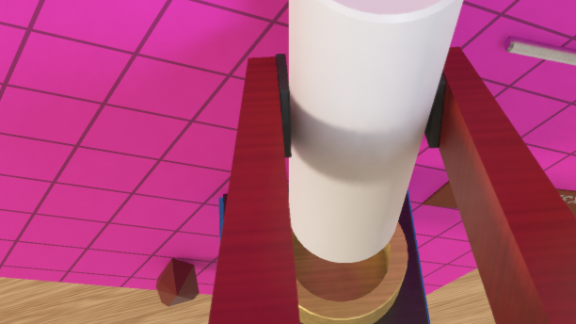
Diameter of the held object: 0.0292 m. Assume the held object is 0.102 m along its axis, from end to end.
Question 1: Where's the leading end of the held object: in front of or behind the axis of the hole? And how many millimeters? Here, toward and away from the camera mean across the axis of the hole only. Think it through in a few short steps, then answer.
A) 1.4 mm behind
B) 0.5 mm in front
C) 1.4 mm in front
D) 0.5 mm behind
Tip at [343, 210], hole at [339, 250]
Gap along the axis ≈ 25.6 mm
Pushed straight in, it lands at [338, 245]
Its miss has a component of 4.6 px away from the viewer
Scale that way ≈ 3.26 px/mm
Offset = 4.6 / 3.26 = 1.4 mm
Final answer: A
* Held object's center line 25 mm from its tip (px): [349, 167]
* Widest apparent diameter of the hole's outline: 103 px
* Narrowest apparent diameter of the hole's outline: 98 px
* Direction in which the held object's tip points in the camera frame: [-0.05, 0.55, 0.83]
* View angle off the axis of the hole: 21°
